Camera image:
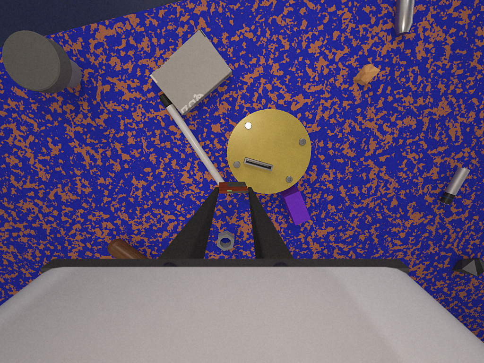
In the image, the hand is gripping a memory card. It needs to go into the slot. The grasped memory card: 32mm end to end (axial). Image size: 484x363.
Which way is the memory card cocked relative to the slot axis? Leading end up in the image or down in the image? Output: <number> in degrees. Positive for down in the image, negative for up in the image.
1
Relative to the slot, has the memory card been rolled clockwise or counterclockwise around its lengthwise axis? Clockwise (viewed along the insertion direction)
Counterclockwise
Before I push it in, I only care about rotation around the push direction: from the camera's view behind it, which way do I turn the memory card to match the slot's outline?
Clockwise
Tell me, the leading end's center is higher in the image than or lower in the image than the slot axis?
Lower
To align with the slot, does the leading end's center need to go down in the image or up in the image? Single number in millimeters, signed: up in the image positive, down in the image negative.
16.8
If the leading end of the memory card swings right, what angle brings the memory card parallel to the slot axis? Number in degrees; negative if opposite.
2
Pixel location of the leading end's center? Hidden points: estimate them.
(232, 182)
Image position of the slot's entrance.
(258, 164)
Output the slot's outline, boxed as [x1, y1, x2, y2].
[245, 159, 271, 169]
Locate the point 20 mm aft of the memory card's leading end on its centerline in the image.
(233, 188)
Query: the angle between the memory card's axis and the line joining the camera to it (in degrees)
14
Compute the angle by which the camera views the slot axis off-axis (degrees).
12
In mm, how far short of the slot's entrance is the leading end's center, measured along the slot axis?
Can't tell exactly from nearly end-on: about 0 to 9 mm. A side view would help.
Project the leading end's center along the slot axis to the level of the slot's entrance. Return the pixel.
(232, 182)
